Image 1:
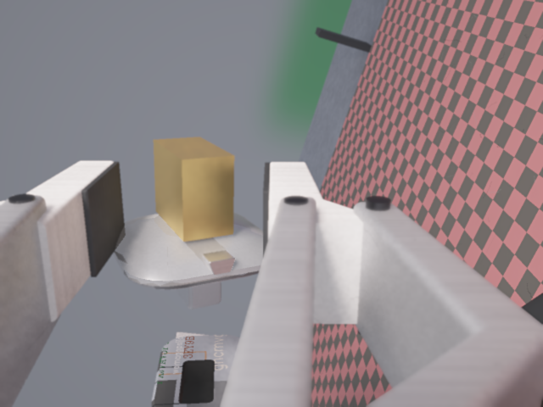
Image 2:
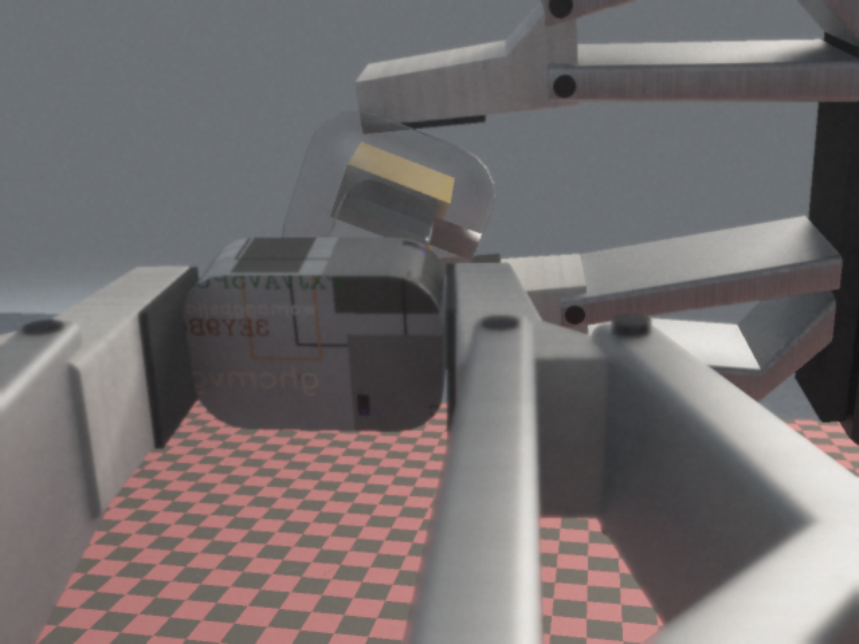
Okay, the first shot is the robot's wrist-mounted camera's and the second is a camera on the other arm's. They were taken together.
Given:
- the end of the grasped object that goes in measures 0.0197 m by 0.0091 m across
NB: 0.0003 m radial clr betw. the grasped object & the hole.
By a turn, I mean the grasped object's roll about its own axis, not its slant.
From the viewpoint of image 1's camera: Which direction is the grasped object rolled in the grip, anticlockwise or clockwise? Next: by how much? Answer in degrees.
27° anticlockwise
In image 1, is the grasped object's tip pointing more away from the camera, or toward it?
Away
